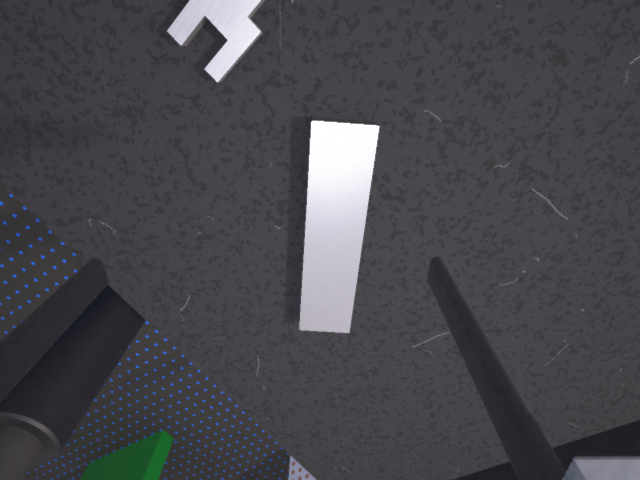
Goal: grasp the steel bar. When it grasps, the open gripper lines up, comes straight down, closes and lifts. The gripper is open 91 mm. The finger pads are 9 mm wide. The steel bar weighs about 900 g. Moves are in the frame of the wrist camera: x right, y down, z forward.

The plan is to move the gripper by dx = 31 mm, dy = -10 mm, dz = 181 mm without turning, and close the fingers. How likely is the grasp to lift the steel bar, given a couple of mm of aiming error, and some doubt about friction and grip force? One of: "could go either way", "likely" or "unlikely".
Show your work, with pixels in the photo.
Open fingertips: (282, 237) and (399, 237)
Their height above the table: 7 mm
Way in: clear.
The fingers overlap it by 7 mm from their tips.
Width at the pads: 44 mm
Once gripped, the pads press on it about 5° from head-on.
Weight: about 900 g
Center of mass: (333, 238), 1 mm horizontally from the middle of where it's gripped
The pads can hold that.
Answer: likely

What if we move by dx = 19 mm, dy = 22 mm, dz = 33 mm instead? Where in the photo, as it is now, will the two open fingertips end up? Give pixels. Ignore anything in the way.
(210, 322) and (452, 321)

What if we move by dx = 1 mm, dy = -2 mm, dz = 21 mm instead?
(145, 260) and (411, 259)

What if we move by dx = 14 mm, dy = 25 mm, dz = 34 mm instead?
(196, 328) and (438, 327)

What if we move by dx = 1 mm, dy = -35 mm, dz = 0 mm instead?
(112, 148) and (432, 146)

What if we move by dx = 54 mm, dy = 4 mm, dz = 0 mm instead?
(298, 285) and (619, 284)

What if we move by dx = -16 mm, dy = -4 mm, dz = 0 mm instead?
(52, 255) and (372, 253)

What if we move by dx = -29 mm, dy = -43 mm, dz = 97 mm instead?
(158, 176) and (323, 175)

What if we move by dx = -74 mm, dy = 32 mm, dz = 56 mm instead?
(14, 332) and (221, 331)
